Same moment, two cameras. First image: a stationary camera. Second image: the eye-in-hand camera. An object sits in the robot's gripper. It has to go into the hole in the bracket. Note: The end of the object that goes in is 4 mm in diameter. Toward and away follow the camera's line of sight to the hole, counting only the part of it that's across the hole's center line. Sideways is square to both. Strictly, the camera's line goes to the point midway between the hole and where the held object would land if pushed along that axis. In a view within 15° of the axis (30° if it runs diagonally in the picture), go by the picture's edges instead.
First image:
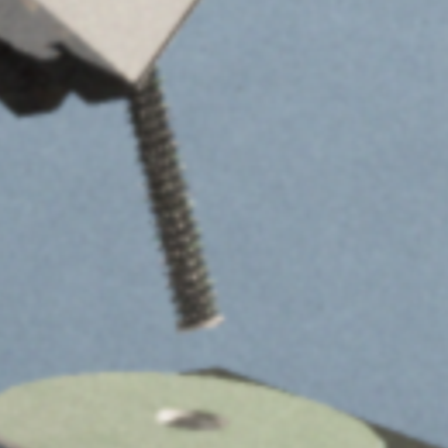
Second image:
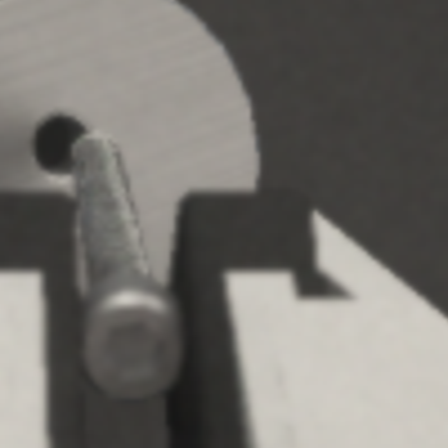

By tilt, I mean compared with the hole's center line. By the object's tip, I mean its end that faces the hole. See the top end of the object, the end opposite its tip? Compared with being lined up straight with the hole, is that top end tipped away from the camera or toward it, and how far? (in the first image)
Away from the camera, 9 degrees.
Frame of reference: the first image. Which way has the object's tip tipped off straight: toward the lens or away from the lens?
Toward the lens, by 9°.
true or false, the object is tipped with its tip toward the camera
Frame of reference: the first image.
true
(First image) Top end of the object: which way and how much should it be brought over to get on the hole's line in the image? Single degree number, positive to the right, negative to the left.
18°
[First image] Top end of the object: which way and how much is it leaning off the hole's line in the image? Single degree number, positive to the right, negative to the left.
-18°
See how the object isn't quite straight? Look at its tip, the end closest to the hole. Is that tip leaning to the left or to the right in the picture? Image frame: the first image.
Right
